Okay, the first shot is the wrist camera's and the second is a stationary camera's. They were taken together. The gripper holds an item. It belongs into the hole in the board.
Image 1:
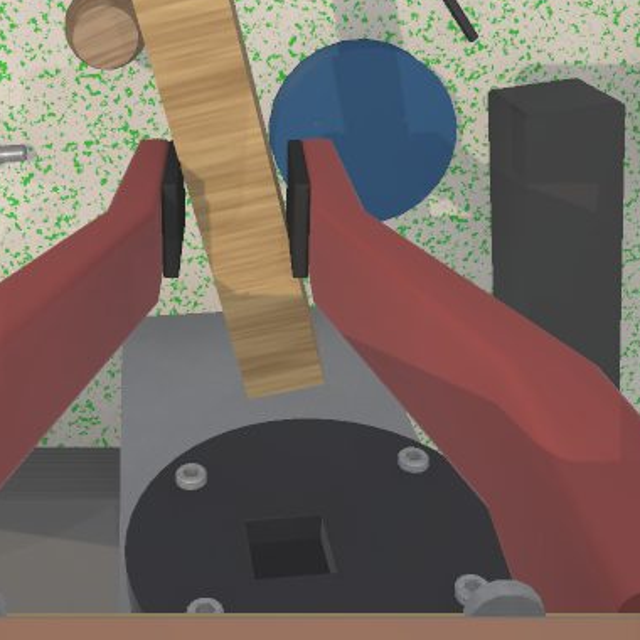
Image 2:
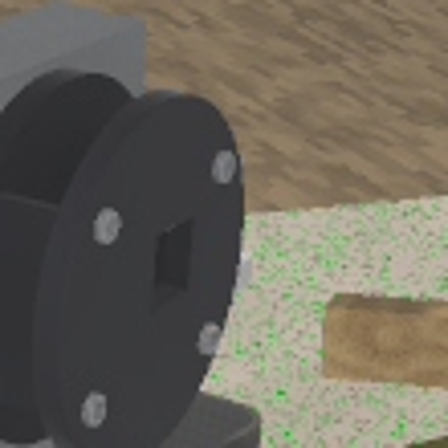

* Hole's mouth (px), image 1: (289, 544)
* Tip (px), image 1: (284, 367)
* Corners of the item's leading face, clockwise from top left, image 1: (246, 351), (317, 337), (324, 384), (248, 399)
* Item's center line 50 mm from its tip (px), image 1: (221, 133)
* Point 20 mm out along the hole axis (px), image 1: (291, 457)
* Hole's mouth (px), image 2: (173, 263)
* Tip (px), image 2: (328, 334)
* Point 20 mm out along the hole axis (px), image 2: (261, 285)
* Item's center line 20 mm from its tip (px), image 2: (428, 342)
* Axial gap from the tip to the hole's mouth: 35.4 mm
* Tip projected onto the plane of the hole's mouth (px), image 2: (171, 294)
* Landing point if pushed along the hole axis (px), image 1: (282, 521)

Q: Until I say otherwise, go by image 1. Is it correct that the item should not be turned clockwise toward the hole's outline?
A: Yes

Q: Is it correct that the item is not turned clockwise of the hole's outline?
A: No

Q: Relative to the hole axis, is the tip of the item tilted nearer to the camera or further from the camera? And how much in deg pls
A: Further, 7°

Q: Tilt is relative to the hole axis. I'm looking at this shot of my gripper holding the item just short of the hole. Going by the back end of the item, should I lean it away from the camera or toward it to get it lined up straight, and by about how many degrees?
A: Away from the camera, 7°

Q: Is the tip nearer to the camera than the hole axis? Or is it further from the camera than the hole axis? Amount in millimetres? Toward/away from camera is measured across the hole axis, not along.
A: Further, 6.6 mm

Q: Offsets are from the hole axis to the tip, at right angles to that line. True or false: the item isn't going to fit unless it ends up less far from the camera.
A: True

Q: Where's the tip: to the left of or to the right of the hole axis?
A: Left

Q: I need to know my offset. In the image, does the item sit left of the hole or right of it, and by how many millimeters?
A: Left of it, 1.5 mm

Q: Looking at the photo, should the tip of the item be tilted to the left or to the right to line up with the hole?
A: To the left.

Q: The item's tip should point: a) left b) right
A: a

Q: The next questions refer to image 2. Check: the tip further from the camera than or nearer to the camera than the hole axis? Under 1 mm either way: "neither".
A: Further

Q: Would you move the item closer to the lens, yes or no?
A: Yes
